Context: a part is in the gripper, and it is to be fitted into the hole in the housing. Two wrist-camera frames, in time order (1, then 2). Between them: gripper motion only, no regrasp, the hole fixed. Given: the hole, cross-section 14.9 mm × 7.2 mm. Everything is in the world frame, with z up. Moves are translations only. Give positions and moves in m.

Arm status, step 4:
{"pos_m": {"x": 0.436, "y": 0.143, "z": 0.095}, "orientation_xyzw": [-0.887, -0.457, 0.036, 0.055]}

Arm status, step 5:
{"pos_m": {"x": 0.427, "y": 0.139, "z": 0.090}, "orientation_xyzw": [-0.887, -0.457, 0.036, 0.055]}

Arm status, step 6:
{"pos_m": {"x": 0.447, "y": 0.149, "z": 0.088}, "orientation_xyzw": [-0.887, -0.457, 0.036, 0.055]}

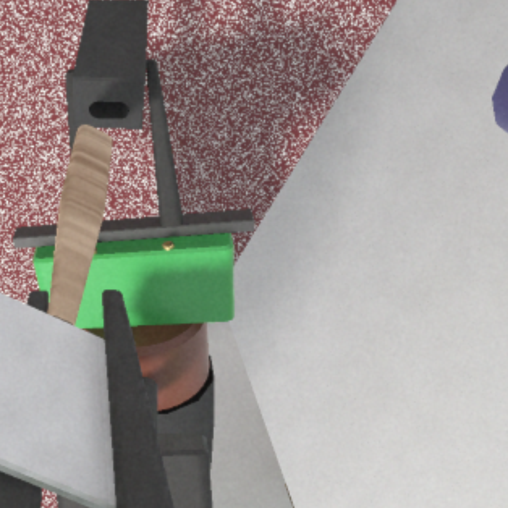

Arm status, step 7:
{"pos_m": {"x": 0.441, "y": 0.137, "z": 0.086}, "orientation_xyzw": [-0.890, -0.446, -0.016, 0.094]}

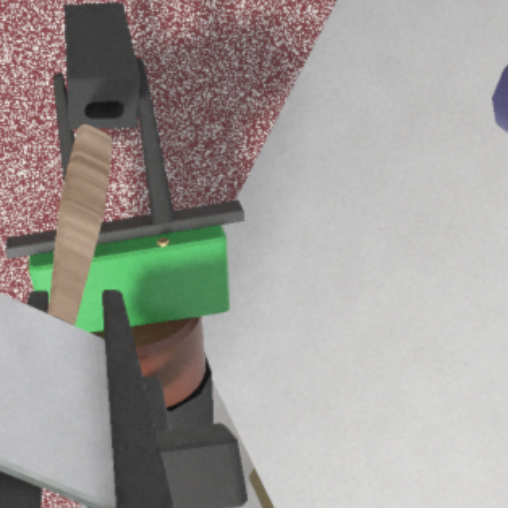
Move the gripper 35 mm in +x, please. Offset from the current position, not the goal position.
{"x": 0.035, "y": 0.000, "z": 0.000}
